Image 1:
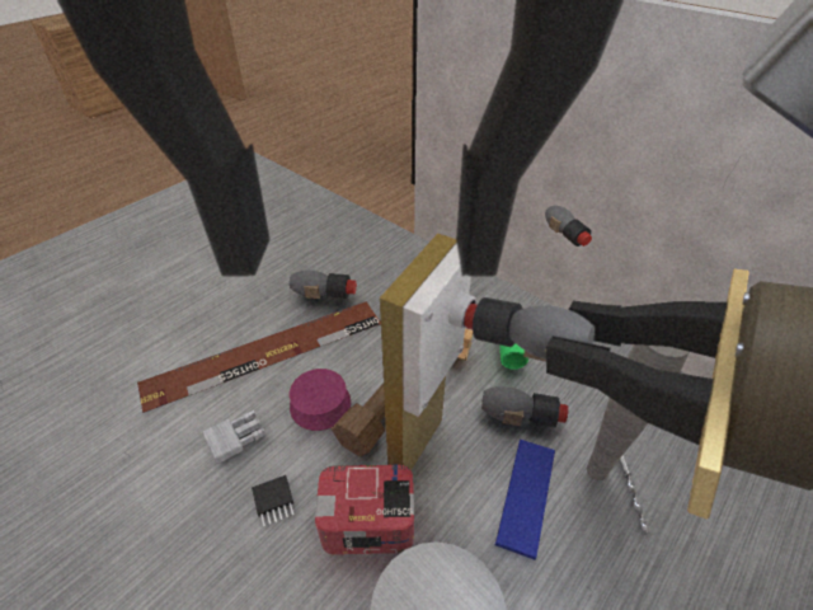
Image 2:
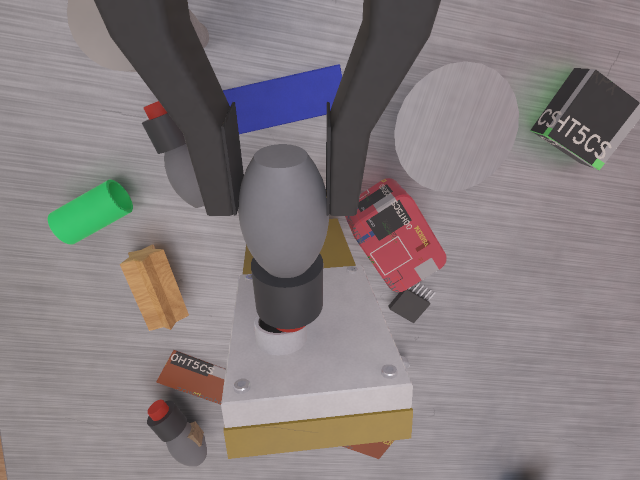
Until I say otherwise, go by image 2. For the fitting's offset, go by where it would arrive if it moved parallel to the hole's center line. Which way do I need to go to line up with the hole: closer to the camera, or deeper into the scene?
Deeper into the scene.
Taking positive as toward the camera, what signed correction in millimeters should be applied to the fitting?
-1.8 mm
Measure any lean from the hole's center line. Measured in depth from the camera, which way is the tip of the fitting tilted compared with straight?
Away from the camera
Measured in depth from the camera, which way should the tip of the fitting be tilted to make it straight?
Toward the camera
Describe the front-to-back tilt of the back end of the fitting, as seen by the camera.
Leaning toward the camera
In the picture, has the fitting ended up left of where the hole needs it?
No
